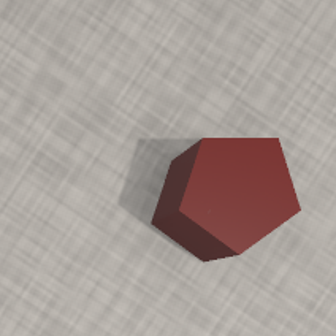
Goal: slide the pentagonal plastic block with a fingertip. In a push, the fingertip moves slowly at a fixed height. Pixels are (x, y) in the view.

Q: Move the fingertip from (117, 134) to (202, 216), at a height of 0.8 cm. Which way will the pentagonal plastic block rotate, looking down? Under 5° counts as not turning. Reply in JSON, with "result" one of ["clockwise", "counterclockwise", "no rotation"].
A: {"result": "counterclockwise"}
